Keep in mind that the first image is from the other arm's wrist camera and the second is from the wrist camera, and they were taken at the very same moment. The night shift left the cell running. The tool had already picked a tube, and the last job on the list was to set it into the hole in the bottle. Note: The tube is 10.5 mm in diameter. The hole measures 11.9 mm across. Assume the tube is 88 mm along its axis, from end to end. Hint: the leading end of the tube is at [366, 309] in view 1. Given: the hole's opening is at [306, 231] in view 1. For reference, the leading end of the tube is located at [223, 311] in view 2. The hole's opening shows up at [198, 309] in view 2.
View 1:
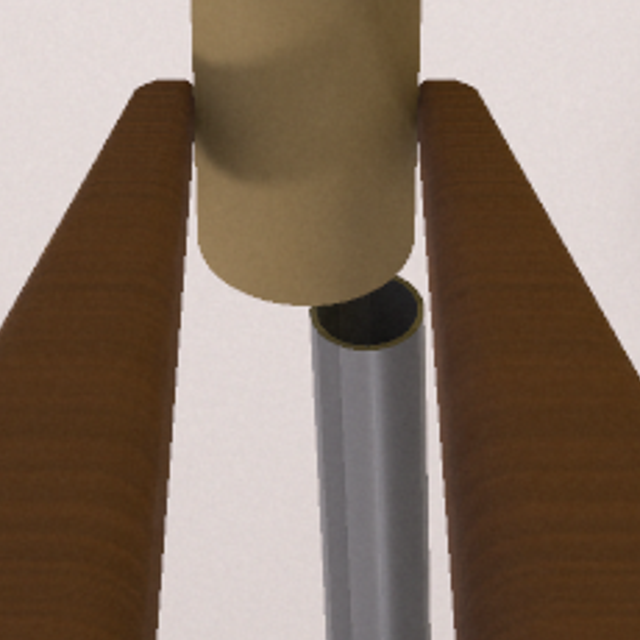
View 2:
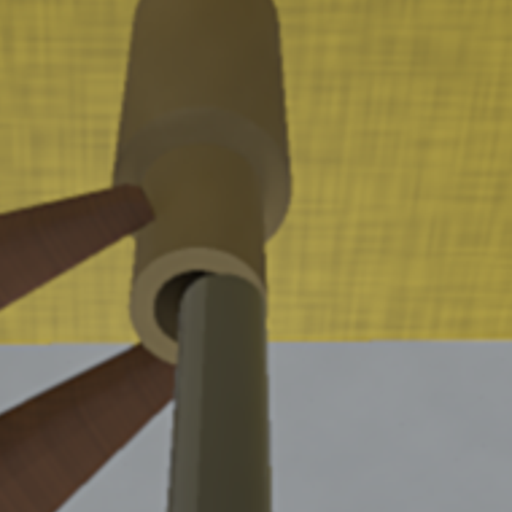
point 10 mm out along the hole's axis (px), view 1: [306, 326]
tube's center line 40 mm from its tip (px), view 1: [378, 628]
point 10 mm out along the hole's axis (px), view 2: [197, 350]
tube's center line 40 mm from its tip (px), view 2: [219, 507]
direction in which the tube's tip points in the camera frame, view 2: [0.00, -0.50, 0.87]
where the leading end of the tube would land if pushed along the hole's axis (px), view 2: [223, 256]
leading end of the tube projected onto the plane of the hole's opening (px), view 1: [369, 182]
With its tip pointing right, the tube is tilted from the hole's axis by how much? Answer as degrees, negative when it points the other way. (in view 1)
-2
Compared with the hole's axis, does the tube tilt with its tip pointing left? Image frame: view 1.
yes
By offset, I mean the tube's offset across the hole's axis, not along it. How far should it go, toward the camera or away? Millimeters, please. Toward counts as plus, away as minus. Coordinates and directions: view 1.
+6.7 mm
